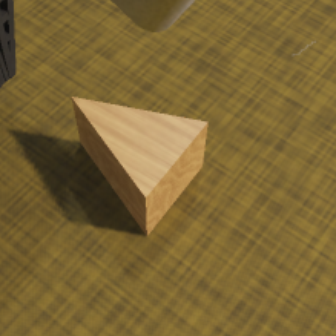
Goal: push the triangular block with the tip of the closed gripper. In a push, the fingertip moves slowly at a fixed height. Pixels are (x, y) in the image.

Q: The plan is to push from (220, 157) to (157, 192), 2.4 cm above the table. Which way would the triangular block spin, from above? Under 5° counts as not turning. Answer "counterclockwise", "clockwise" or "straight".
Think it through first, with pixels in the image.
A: In the image, it goes mostly left.
The center of mass is at (141, 159). Projected to the push's height, it's at (141, 145).
The push's line passes below the center of mass.
Pushing left, below the center of mass, turns it clockwise.
Answer: clockwise
